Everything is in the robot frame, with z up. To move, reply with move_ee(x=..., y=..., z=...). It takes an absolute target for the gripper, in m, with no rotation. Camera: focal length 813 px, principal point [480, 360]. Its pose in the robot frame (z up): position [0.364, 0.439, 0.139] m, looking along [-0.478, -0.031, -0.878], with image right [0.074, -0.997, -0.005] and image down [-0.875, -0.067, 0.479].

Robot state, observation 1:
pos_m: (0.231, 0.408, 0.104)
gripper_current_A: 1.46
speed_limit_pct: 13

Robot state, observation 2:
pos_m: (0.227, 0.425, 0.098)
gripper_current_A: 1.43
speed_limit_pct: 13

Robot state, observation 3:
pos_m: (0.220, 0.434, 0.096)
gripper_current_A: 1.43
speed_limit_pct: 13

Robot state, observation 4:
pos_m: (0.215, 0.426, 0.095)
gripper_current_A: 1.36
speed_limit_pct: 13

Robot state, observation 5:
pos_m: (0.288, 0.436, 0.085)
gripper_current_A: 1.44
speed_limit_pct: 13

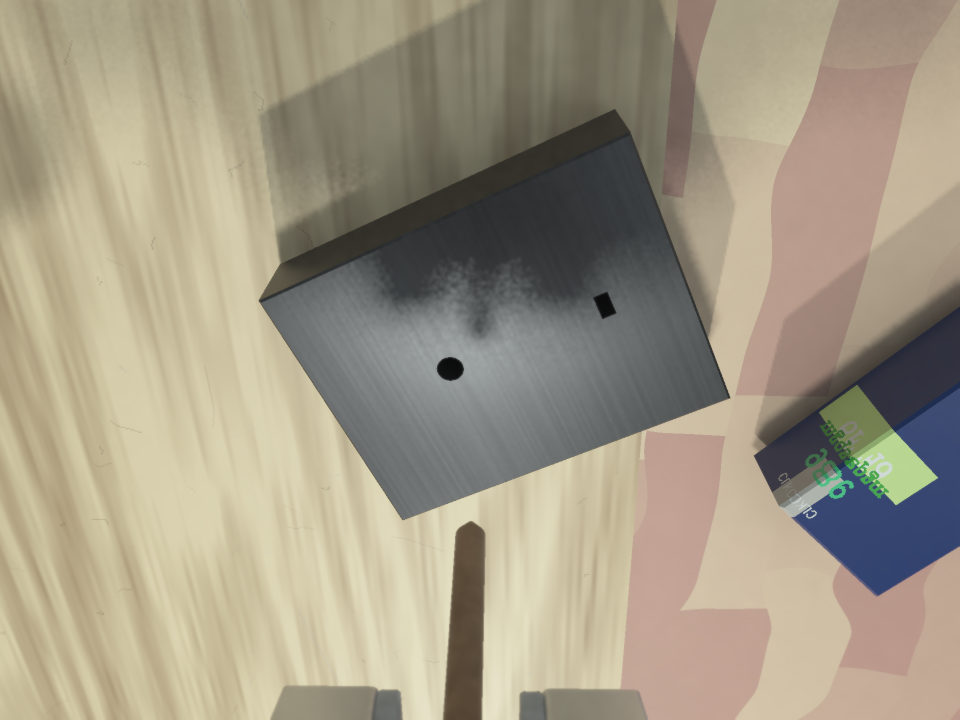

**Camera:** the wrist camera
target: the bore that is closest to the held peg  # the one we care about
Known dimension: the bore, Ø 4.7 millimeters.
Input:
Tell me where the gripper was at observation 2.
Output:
(0.227, 0.425, 0.098)
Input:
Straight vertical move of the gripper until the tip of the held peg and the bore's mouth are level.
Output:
move_ee(x=0.288, y=0.436, z=0.052)
